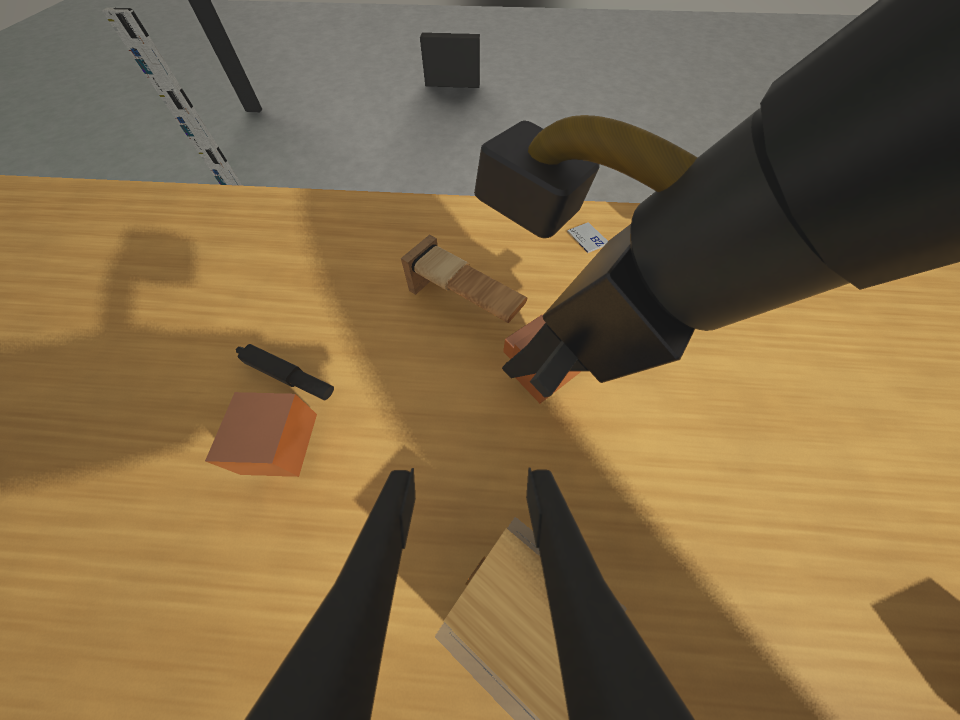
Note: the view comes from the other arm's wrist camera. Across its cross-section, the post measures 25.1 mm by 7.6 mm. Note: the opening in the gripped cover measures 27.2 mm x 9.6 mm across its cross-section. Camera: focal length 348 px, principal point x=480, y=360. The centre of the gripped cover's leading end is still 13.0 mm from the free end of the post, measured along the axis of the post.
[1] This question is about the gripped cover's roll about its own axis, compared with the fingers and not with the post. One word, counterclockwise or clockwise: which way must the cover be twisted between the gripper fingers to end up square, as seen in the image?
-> clockwise
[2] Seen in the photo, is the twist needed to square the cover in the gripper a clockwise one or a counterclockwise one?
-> It's a clockwise twist.
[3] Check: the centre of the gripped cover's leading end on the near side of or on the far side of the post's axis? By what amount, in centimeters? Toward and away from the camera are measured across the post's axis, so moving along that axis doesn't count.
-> Can't tell exactly from this view: somewhere between 1.40 cm to the near side and 0.30 cm to the near side. I'd look again from closer, or from another side.
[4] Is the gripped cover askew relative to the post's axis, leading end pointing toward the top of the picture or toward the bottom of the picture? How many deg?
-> 13 deg up
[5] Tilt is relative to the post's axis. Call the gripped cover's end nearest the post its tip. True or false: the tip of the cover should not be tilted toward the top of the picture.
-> True
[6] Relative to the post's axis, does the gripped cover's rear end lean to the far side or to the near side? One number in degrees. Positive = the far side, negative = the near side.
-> -8
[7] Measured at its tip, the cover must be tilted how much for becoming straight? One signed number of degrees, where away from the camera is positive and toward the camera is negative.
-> -8°
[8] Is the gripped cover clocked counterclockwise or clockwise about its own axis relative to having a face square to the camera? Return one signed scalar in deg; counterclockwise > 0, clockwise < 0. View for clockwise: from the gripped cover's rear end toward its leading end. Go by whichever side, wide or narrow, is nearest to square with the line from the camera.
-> -30
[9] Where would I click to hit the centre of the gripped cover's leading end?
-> x=522, y=332
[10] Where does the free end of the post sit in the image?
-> x=517, y=310
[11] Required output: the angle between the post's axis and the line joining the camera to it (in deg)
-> 73
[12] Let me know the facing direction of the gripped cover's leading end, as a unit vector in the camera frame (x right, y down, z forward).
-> [-0.62, -0.68, 0.40]
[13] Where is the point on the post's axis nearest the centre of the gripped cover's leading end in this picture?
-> x=533, y=318
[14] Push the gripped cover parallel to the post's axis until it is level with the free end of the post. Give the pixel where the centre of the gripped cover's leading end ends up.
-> x=506, y=323
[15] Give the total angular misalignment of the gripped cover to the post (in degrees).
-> 15
